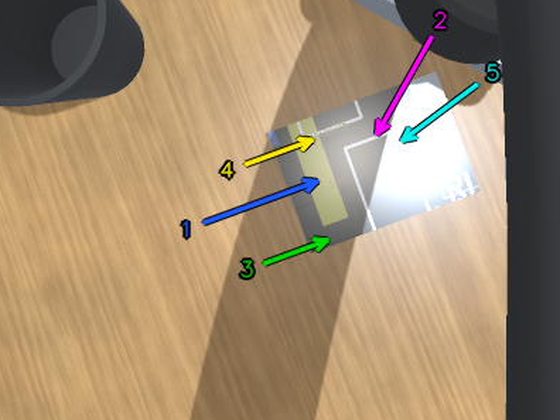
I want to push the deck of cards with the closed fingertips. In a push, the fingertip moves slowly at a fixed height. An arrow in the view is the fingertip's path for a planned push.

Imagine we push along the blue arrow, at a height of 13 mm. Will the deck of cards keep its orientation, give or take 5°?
Yes
